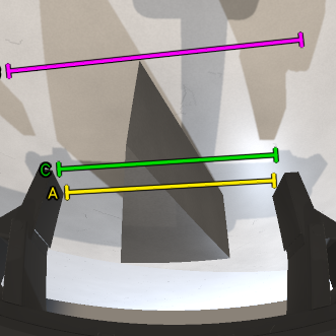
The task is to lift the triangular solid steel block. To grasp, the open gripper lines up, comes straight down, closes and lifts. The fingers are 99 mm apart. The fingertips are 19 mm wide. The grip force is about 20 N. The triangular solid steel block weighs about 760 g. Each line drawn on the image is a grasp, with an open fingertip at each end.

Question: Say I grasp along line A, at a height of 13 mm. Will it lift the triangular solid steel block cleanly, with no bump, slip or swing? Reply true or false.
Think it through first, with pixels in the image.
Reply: Open fingertips: (66, 192) and (274, 180)
Way in: clear.
The fingers overlap it by 25 mm from their tips.
Width at the pads: 42 mm
Once gripped, the pads press on it about 15° from head-on.
Weight: about 760 g
Center of mass: (165, 201), 0 mm horizontally from the middle of where it's gripped
The pads can hold that.
Answer: true
